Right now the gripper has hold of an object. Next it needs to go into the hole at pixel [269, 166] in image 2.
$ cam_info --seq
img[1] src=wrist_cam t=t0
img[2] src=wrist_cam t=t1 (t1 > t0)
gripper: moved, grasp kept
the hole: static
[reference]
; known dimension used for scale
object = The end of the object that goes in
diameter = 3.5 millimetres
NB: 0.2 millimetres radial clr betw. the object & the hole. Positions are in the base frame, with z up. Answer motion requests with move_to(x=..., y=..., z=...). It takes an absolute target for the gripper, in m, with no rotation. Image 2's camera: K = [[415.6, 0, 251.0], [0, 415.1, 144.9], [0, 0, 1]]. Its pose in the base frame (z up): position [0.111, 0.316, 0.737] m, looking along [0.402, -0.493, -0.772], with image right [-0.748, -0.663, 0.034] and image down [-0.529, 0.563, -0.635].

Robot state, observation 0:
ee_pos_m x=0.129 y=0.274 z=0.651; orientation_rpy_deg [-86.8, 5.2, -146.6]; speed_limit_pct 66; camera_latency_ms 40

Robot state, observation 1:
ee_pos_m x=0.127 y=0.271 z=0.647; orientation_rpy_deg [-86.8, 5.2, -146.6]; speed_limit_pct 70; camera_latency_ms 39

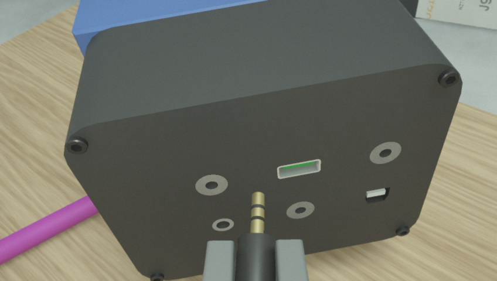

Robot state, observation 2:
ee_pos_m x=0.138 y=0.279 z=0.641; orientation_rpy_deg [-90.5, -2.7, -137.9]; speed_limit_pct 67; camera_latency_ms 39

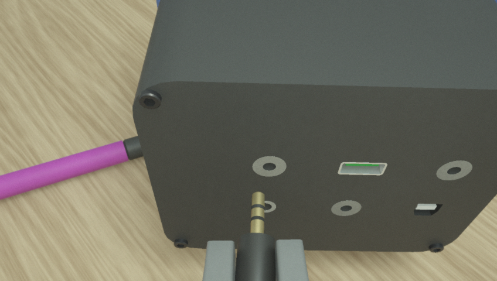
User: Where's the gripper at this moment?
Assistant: x=0.138 y=0.279 z=0.641
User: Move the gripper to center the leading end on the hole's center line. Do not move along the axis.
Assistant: move_to(x=0.136, y=0.277, z=0.641)
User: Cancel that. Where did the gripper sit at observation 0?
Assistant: x=0.129 y=0.274 z=0.651
